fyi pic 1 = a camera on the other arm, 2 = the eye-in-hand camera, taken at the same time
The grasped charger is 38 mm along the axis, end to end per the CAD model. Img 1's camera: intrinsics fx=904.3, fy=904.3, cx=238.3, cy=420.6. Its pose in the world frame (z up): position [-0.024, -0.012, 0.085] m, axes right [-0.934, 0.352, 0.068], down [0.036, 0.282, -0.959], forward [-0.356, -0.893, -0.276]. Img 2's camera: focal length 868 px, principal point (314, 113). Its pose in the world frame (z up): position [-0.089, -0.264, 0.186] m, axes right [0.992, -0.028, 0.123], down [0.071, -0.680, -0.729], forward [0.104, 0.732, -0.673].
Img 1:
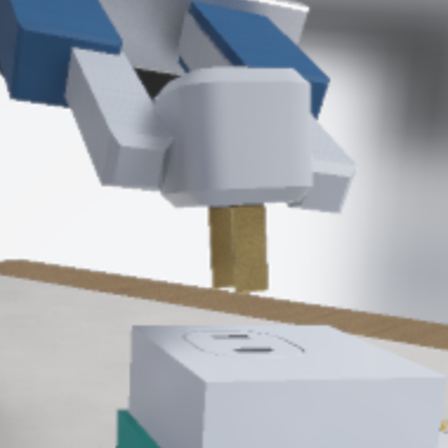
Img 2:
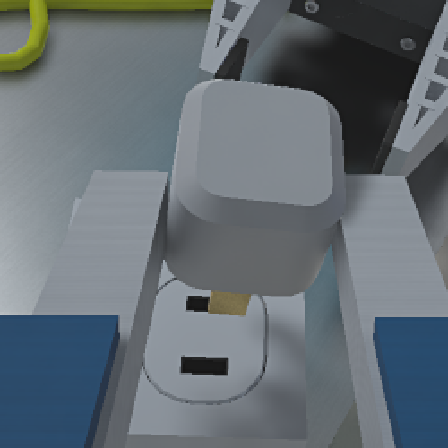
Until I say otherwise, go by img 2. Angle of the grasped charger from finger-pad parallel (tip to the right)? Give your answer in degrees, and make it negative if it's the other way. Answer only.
-9
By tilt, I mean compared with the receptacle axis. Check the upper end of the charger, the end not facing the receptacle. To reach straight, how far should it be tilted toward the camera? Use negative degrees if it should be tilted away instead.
-5°
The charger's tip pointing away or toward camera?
away
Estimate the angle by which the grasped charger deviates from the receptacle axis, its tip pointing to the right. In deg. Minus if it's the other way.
-5
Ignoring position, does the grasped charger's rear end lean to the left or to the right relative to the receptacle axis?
right
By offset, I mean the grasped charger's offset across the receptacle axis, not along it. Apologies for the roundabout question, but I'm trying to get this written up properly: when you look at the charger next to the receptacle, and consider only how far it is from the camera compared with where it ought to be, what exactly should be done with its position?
Move it closer to the camera
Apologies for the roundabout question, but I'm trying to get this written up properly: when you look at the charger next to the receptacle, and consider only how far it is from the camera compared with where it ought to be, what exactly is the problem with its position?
It's too far from the camera
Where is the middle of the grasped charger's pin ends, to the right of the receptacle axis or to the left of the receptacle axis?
right
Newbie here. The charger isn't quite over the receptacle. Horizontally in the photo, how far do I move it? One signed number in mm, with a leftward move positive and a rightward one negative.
+2.9 mm
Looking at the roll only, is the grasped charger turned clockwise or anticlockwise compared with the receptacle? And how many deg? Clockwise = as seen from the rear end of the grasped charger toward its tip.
anticlockwise, 1°
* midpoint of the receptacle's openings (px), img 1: (242, 343)
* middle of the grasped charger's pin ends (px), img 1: (239, 290)
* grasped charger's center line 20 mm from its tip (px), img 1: (234, 182)
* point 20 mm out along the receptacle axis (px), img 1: (249, 241)
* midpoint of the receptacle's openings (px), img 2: (206, 334)
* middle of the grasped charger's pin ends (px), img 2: (227, 279)
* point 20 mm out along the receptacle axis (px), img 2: (211, 265)
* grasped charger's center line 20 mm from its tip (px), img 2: (245, 213)
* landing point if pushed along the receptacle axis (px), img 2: (224, 315)
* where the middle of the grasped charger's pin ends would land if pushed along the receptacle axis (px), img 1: (235, 347)
